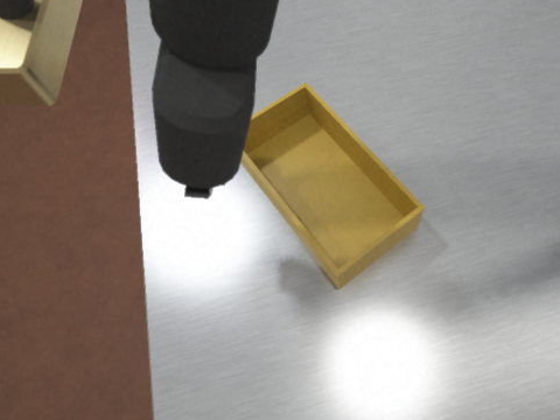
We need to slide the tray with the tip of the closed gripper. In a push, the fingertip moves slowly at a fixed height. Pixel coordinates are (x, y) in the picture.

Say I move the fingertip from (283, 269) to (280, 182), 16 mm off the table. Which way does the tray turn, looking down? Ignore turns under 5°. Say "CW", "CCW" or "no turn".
CW
